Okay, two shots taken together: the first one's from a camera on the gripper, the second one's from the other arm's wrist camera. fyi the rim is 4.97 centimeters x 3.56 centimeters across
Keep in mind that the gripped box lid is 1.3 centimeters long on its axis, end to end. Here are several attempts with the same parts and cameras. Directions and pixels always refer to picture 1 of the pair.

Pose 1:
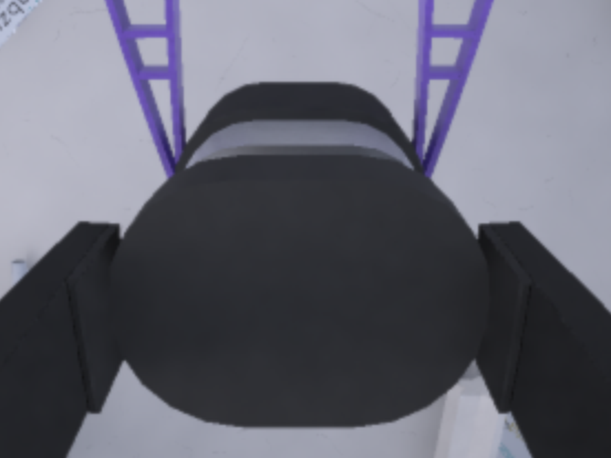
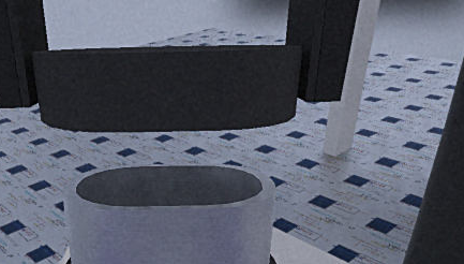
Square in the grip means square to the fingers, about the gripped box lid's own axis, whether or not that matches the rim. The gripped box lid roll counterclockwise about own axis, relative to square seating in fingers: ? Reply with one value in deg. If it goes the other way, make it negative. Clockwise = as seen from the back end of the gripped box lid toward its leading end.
0

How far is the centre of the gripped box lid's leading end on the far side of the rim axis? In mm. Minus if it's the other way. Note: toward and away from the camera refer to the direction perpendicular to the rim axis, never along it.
0.0

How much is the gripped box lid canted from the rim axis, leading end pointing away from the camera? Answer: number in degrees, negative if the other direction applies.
0

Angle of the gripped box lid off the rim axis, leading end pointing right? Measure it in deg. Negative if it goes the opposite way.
0

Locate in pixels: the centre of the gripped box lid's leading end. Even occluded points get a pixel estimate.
(299, 277)

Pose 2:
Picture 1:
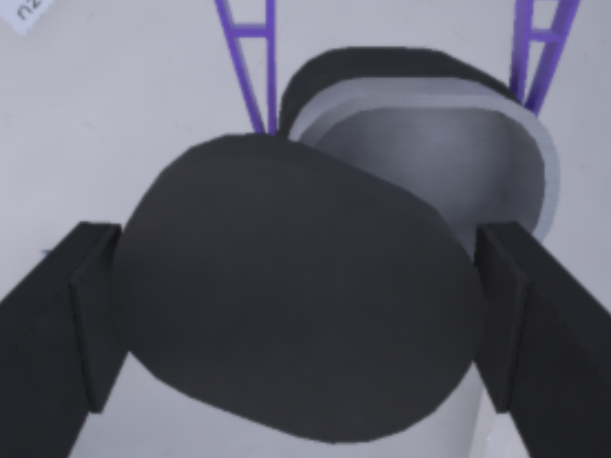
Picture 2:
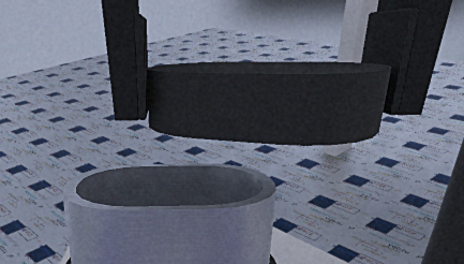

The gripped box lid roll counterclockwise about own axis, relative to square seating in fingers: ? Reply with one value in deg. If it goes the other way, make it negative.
-25

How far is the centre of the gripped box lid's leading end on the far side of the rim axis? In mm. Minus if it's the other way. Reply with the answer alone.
3.3

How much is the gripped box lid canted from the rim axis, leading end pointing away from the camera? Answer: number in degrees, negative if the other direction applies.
0

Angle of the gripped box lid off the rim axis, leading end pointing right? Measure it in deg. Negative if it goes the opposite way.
0

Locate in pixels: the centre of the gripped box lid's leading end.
(299, 277)

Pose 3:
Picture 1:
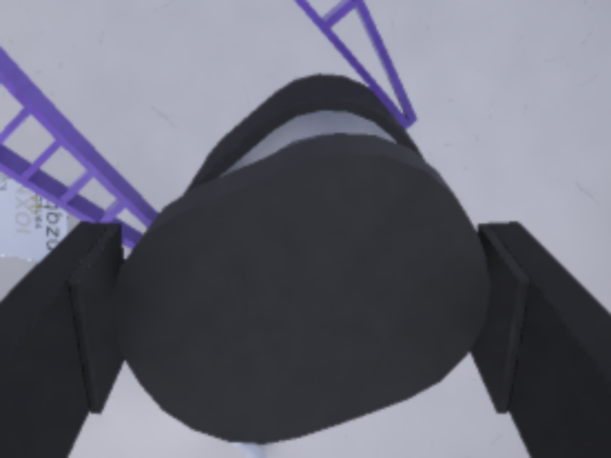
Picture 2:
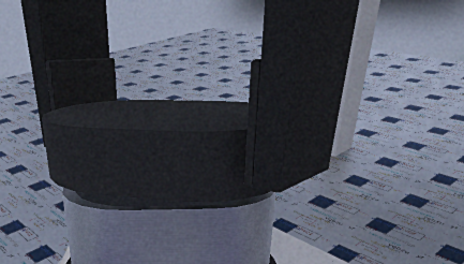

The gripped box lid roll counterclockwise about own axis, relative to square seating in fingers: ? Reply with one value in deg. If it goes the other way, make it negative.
24

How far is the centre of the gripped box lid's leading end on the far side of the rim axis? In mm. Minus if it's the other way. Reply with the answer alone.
-0.3

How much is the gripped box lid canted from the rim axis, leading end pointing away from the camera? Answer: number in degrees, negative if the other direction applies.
0

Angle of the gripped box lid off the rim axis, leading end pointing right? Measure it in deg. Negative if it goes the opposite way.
0

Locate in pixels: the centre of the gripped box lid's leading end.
(299, 277)

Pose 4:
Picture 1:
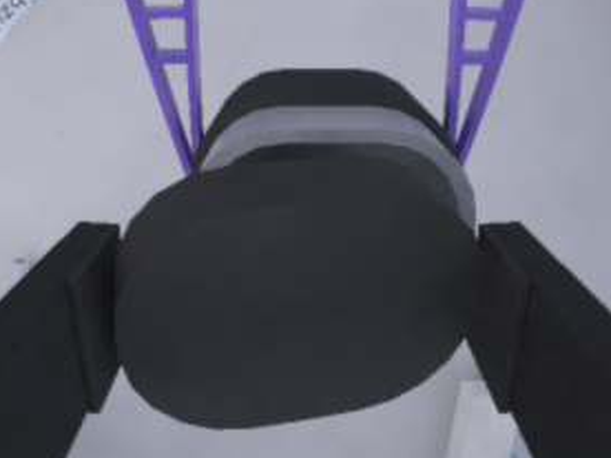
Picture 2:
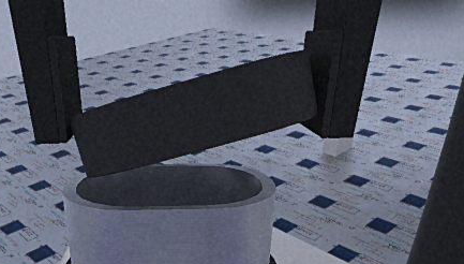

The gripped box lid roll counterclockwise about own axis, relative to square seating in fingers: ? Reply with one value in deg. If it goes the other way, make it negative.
-1

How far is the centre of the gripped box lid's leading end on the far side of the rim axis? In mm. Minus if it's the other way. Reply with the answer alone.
3.5

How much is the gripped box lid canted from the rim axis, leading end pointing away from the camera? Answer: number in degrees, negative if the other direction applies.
-11

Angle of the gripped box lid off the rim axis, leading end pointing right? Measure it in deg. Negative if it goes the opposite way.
-13

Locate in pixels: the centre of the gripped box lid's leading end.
(289, 274)

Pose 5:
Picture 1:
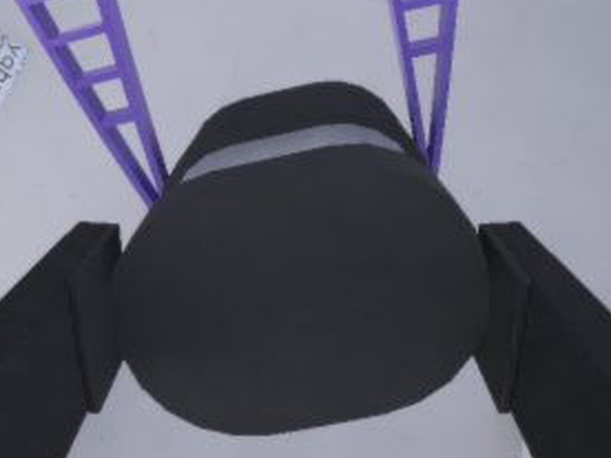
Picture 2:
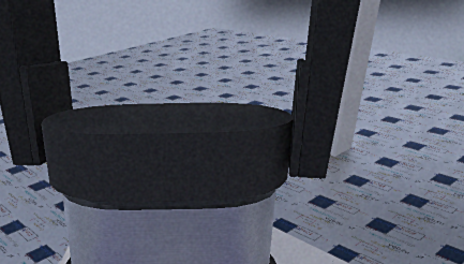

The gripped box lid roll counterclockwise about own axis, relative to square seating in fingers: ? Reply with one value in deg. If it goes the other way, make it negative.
13

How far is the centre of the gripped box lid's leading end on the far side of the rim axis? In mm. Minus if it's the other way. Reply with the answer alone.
0.4

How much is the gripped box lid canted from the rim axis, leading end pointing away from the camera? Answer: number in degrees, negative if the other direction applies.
0

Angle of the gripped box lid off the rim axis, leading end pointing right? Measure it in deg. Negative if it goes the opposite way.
0

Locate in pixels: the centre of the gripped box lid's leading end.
(299, 277)
